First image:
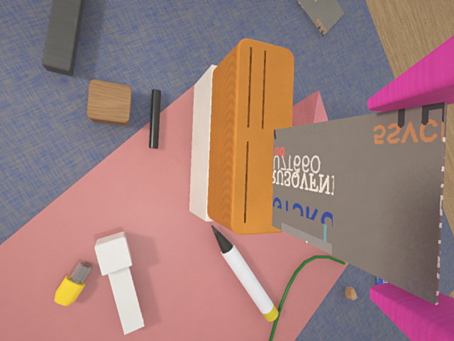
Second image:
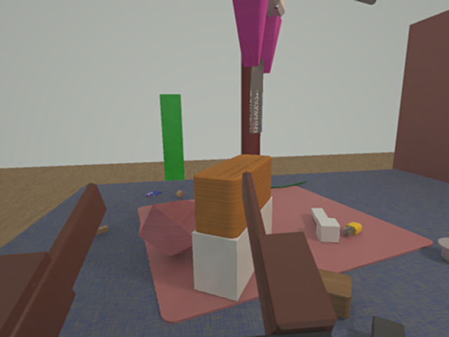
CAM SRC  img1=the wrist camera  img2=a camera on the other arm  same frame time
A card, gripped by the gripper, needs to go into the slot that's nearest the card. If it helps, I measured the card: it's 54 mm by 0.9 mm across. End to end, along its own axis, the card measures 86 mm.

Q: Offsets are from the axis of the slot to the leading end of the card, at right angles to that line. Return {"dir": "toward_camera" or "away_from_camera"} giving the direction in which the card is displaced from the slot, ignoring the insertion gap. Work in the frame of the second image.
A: {"dir": "toward_camera"}

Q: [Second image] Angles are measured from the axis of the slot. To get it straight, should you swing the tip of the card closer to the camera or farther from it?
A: farther

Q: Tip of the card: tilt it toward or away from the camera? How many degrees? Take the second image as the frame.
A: Away, 3°

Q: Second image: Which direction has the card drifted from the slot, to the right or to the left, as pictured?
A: It has drifted to the left.

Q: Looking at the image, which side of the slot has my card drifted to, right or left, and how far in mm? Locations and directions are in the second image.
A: Left, 2 mm
